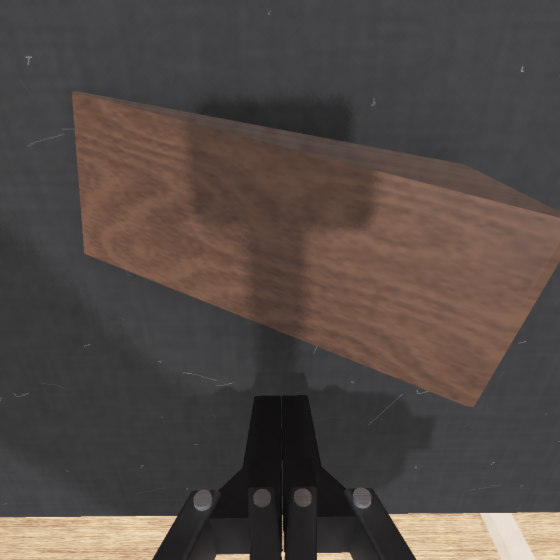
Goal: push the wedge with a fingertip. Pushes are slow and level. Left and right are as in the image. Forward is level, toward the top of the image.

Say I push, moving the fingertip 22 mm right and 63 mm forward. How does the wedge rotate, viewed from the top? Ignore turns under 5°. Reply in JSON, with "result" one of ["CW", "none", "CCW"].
{"result": "CCW"}

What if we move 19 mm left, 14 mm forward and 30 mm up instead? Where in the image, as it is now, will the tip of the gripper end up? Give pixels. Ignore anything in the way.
[210, 466]

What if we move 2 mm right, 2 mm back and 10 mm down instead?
[286, 397]

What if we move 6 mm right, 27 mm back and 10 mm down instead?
[296, 439]

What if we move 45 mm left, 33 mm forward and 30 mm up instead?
[95, 415]
